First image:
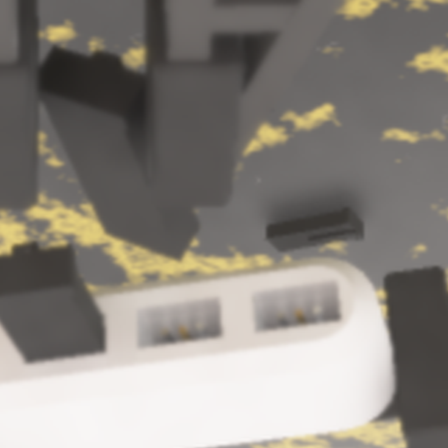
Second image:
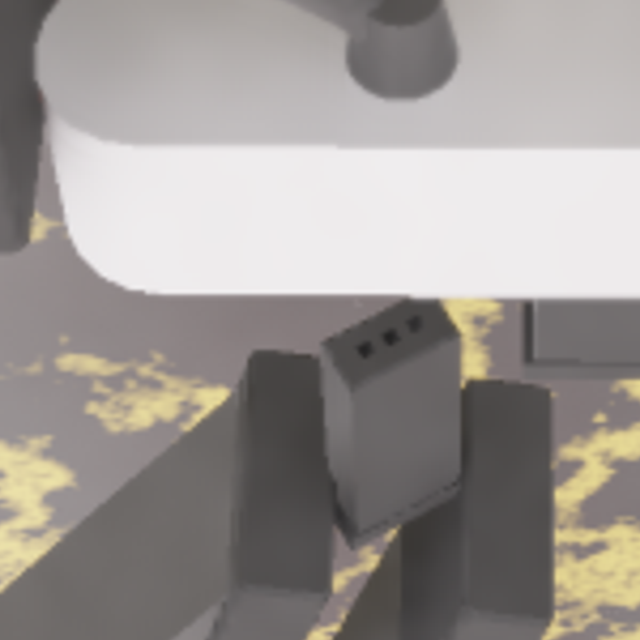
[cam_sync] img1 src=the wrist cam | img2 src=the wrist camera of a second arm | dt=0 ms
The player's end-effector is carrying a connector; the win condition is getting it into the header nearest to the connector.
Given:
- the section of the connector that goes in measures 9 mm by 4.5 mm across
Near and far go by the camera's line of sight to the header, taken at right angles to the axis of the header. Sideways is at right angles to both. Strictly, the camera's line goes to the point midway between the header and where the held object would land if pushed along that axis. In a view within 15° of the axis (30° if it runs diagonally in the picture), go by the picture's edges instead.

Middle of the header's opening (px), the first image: (179, 322)
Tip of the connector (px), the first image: (153, 232)
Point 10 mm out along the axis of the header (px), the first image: (157, 280)
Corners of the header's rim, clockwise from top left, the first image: (136, 308), (220, 296), (222, 337), (137, 349)
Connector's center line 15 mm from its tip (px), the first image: (118, 151)
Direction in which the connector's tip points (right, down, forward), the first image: [0.23, 0.58, 0.78]
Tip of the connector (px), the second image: (391, 336)
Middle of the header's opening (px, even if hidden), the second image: (406, 223)
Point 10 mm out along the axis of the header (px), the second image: (408, 302)
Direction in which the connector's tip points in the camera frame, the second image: [0.01, -0.55, -0.83]
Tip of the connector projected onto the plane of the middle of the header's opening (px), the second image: (386, 203)
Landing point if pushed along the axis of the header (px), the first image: (190, 308)

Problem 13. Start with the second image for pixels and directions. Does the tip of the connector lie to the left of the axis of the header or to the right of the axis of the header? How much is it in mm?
1 mm left

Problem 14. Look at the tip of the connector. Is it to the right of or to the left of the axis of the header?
Left

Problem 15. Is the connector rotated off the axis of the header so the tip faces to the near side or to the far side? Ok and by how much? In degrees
2 degrees to the near side

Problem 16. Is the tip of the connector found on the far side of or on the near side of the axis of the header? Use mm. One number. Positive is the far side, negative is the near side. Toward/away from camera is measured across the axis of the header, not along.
2

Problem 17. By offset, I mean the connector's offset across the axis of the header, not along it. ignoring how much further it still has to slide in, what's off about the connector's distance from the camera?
it's too far

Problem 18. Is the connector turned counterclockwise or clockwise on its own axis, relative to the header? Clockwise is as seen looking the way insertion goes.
Clockwise

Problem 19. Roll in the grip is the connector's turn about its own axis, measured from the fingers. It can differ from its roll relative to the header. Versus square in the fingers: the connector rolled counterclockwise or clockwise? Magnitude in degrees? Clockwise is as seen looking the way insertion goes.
31 degrees clockwise
